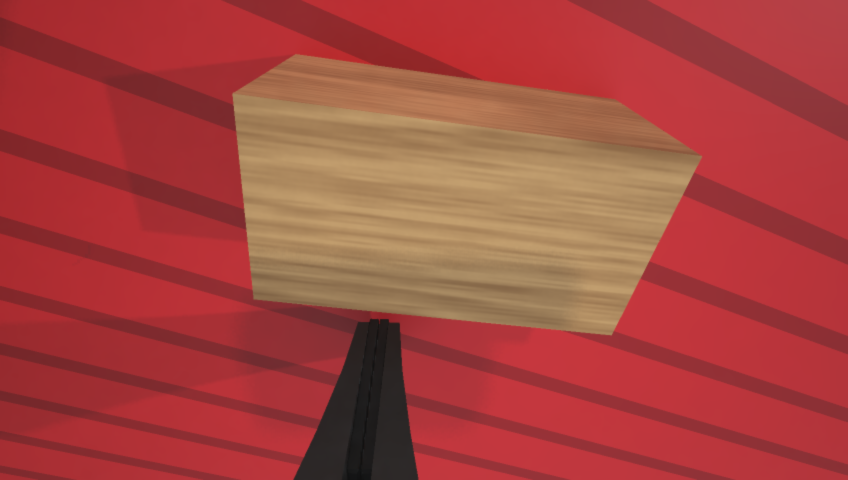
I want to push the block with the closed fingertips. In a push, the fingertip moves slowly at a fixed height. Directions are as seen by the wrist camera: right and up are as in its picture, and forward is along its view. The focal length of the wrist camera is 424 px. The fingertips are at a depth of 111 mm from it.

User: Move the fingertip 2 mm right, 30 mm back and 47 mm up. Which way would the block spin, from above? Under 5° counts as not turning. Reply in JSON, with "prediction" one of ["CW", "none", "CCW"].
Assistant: {"prediction": "CW"}
